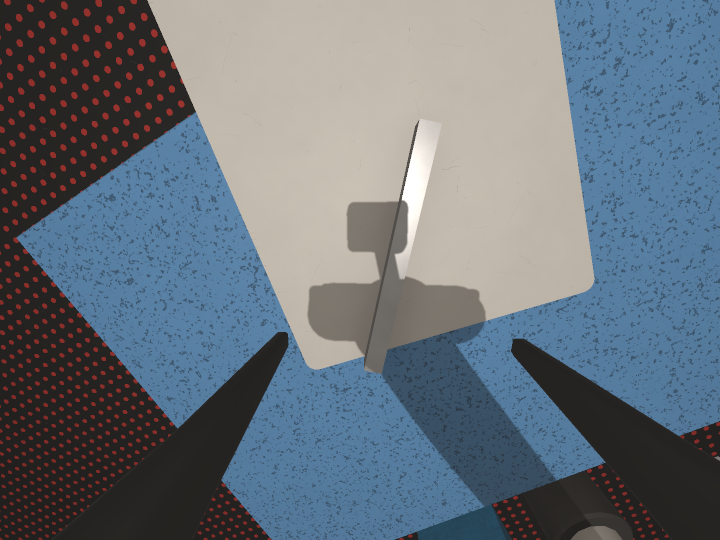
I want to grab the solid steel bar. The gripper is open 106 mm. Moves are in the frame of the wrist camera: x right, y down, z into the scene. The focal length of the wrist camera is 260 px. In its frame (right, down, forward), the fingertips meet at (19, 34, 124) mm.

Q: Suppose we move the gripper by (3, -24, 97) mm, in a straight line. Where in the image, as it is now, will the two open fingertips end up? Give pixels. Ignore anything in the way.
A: (322, 281) and (447, 284)

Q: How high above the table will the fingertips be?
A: 34 mm

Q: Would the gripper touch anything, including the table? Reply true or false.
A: false
